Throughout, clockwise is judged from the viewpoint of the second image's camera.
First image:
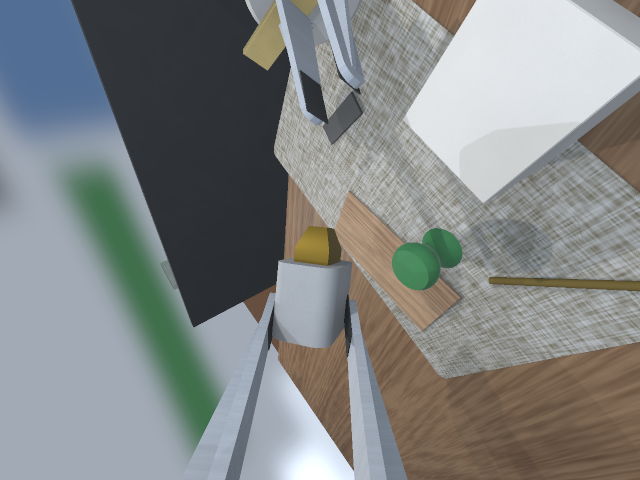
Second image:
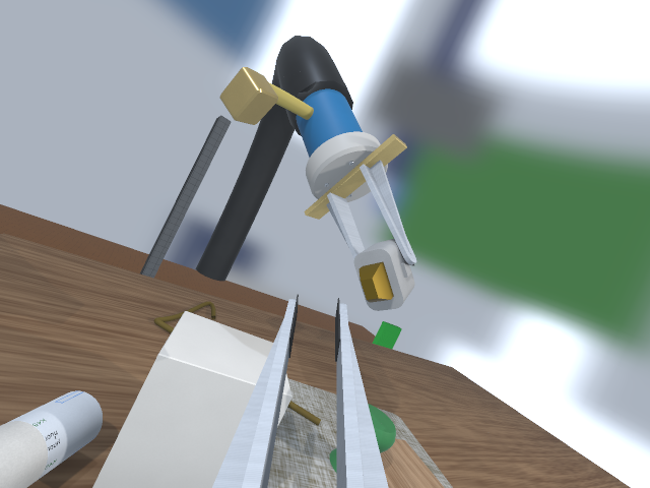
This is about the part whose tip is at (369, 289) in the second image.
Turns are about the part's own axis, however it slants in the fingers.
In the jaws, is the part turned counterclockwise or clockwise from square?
Clockwise
